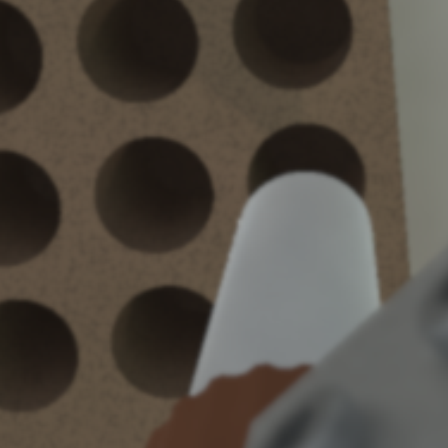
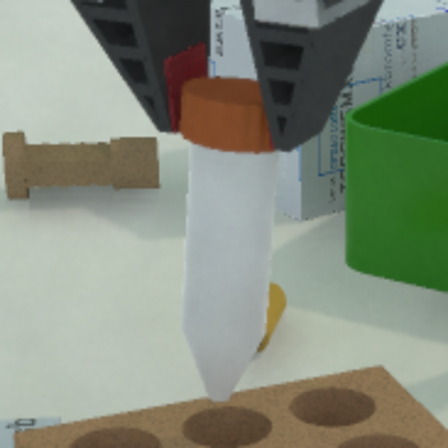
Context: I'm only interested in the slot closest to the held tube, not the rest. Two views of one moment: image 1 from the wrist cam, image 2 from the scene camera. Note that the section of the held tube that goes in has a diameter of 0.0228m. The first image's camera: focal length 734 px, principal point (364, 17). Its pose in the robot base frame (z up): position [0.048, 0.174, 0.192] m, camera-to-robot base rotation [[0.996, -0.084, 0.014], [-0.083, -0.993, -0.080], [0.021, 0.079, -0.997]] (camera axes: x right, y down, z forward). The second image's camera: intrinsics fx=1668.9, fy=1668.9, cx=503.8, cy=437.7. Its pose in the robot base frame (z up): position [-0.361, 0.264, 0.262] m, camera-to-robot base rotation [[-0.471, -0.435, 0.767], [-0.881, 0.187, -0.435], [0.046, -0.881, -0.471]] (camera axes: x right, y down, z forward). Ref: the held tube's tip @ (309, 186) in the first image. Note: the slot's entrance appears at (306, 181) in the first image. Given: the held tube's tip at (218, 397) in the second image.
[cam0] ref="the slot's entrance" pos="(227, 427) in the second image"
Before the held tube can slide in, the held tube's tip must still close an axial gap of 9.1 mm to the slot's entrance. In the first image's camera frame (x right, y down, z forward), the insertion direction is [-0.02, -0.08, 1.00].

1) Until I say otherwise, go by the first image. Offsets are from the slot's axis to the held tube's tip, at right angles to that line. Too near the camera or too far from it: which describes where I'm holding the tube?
Too near the camera.
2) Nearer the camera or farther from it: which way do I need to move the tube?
Farther from it.
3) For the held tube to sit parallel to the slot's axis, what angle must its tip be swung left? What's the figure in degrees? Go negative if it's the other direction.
-2
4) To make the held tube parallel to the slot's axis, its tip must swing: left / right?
right
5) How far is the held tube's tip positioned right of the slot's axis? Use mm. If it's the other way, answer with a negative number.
1
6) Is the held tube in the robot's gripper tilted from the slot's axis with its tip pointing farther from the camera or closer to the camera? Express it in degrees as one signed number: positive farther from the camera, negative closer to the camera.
-6
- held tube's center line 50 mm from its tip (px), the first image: (295, 342)
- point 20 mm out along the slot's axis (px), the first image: (300, 215)
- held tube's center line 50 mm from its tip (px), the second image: (230, 226)
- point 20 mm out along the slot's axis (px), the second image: (224, 362)
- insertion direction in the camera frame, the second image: [-0.05, 0.88, 0.47]
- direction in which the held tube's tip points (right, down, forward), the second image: [-0.13, 0.90, 0.42]
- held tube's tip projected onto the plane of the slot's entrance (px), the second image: (219, 426)
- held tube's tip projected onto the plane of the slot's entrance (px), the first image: (311, 173)
